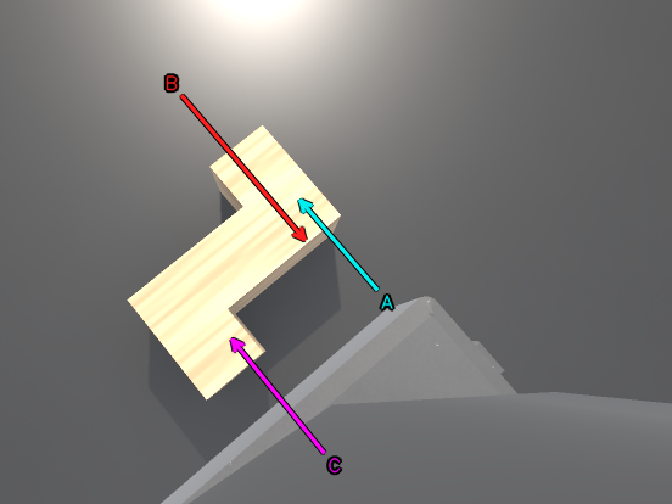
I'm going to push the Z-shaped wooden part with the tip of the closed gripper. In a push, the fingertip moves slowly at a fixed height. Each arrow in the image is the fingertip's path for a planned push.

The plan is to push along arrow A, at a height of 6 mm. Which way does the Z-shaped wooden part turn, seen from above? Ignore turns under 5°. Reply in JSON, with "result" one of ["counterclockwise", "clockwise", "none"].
{"result": "counterclockwise"}
